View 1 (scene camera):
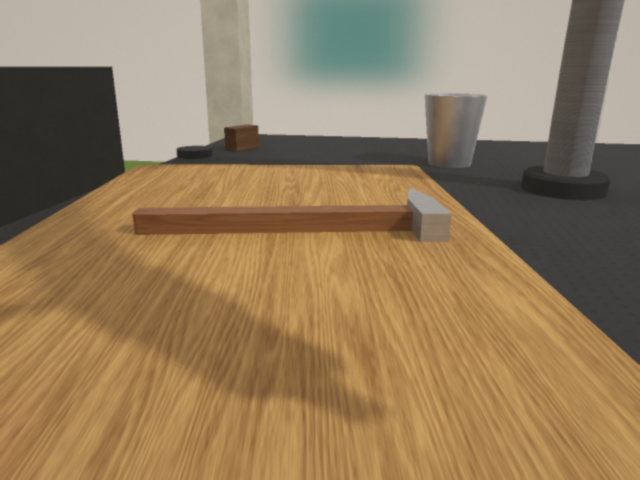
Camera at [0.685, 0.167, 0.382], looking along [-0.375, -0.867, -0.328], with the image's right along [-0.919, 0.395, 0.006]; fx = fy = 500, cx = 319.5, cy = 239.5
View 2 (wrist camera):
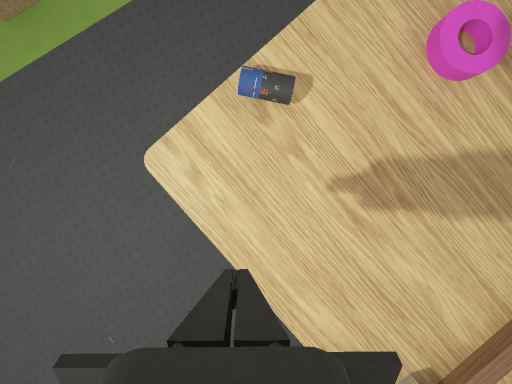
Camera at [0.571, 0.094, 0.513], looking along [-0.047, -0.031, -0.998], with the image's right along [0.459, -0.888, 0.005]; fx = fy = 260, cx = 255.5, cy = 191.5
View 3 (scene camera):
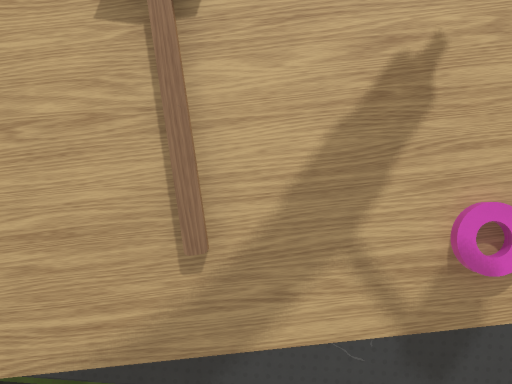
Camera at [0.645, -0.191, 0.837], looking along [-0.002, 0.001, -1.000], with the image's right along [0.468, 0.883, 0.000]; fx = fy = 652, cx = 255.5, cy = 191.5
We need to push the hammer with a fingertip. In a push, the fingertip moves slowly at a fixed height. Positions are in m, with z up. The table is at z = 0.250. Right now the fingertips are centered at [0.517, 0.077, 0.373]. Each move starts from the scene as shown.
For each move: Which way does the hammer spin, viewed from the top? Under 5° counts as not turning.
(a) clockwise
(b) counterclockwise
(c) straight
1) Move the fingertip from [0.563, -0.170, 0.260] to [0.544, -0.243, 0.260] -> a
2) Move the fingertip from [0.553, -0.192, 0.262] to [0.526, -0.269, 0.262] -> a
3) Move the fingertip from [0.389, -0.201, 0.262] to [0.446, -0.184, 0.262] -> c
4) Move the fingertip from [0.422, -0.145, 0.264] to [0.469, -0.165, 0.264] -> a
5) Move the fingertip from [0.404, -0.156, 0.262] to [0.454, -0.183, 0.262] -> c
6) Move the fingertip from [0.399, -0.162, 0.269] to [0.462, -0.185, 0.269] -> c
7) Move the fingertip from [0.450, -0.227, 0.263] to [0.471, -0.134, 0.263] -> b
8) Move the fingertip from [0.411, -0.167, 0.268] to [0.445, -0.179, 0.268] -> c
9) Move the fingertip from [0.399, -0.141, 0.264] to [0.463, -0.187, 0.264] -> c
